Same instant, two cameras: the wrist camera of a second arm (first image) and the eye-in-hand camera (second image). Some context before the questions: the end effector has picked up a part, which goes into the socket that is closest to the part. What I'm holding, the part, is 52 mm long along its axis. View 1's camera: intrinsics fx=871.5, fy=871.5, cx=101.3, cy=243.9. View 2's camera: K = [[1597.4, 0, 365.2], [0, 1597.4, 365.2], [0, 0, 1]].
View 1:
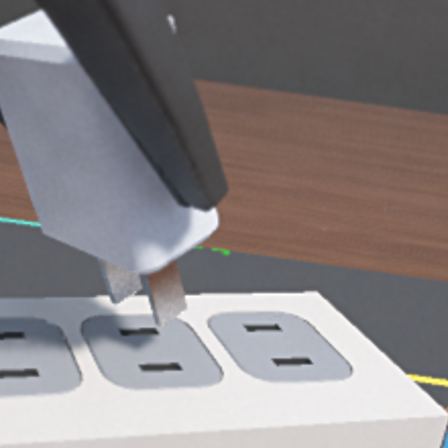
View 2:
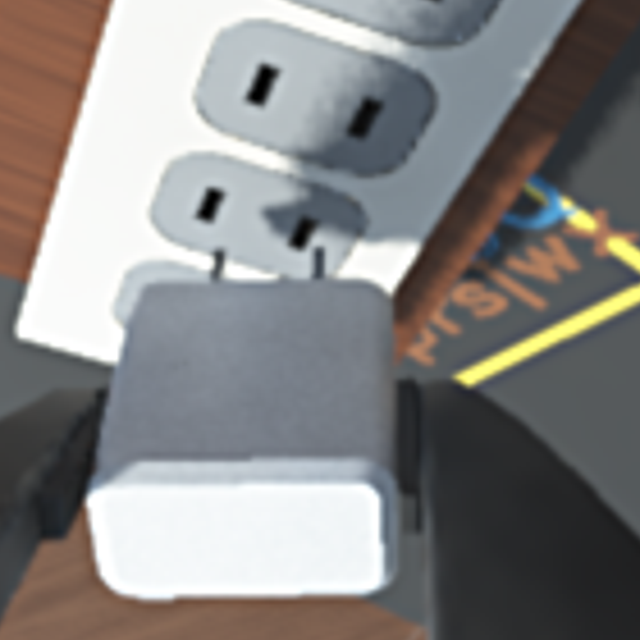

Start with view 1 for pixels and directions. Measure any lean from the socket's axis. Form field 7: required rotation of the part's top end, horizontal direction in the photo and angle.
Right, 20°
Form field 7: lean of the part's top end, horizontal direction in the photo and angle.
Left, 20°
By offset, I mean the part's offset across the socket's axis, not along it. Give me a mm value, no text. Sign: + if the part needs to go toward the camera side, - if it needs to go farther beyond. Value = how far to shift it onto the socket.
2.9
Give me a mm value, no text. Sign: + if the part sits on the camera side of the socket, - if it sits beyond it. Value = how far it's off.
-2.9
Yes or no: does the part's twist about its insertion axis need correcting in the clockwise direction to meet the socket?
Yes
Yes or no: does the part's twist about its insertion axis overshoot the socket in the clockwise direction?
No
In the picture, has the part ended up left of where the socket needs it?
Yes
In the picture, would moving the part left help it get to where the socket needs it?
No
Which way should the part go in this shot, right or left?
It should go right.
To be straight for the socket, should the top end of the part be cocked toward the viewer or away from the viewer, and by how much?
Away from the viewer, 9°
